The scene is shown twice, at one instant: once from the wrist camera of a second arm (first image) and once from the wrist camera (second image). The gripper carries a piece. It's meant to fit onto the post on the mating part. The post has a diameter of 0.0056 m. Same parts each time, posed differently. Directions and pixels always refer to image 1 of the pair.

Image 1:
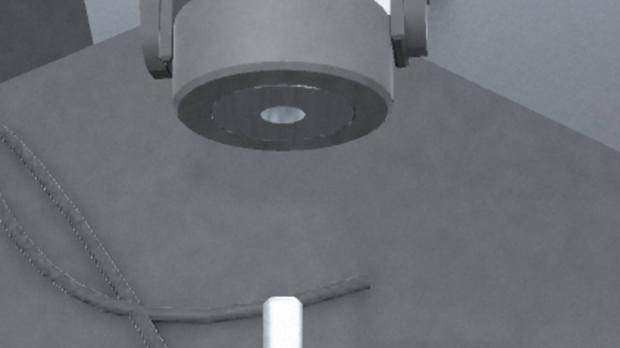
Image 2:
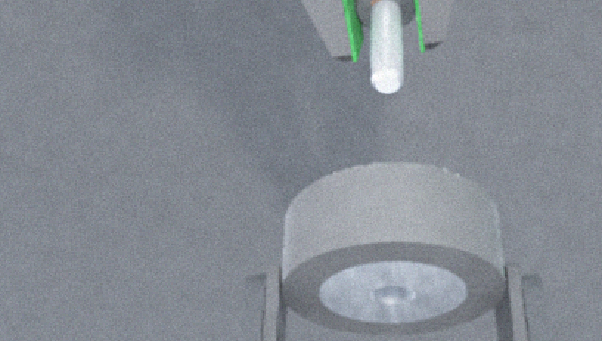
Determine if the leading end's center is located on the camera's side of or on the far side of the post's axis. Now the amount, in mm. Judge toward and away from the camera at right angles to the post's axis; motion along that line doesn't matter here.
0 mm
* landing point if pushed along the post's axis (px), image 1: (282, 299)

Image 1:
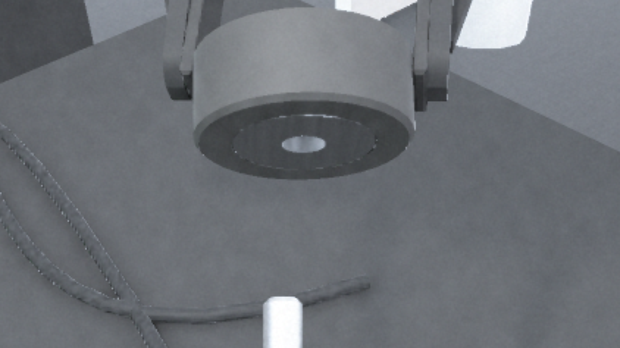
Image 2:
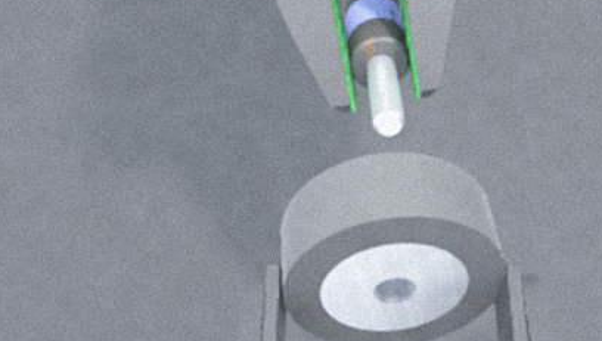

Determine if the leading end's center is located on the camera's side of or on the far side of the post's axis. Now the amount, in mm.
0 mm
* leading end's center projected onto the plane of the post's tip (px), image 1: (304, 299)
